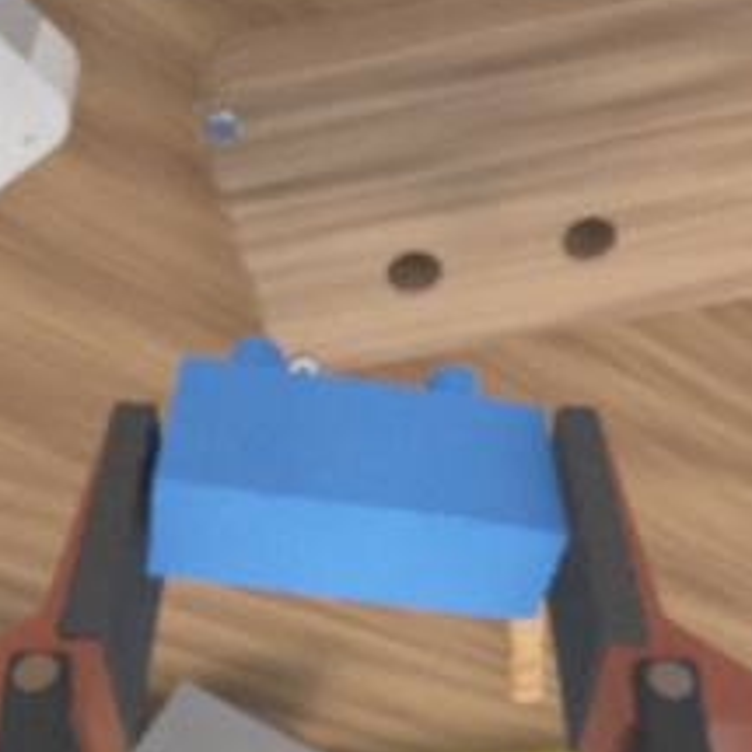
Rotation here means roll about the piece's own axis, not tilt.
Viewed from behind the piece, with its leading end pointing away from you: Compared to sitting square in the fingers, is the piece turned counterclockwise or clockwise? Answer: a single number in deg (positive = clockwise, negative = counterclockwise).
10

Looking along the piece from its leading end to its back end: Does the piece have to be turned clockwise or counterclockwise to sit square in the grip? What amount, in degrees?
Clockwise, 10 deg

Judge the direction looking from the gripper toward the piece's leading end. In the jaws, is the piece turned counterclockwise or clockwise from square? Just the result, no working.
Clockwise

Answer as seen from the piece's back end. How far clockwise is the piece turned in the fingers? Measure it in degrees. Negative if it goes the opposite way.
10
